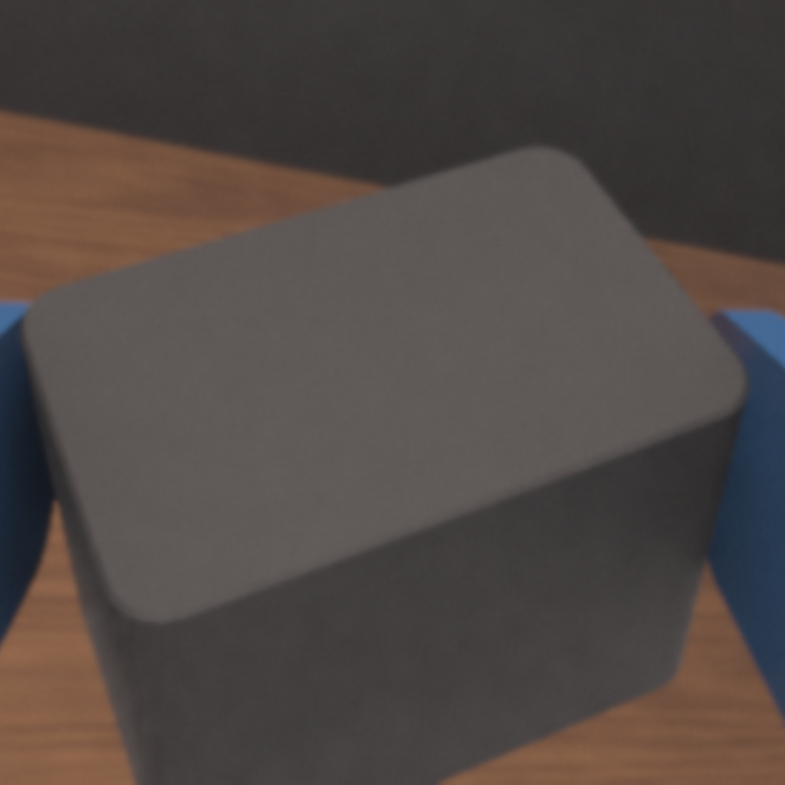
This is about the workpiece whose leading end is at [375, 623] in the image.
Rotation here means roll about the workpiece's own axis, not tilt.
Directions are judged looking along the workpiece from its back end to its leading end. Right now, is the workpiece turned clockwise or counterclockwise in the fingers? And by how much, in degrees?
Counterclockwise, 23.8°
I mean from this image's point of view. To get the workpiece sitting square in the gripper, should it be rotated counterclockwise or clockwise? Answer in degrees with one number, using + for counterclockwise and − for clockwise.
-23.8
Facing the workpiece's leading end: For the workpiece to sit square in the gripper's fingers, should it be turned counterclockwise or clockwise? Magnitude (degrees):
Counterclockwise, 23.8°
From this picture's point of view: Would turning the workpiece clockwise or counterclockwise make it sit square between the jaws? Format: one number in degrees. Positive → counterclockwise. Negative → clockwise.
-23.8
